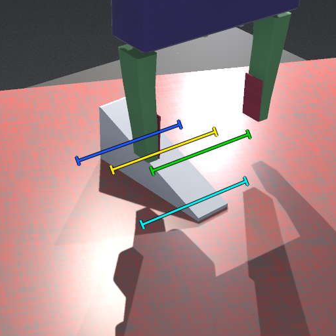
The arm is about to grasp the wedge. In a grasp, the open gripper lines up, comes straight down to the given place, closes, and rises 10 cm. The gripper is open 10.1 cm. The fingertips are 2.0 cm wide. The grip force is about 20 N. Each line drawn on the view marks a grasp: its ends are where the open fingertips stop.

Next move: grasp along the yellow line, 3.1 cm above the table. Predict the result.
The fingers miss it, and close on air.
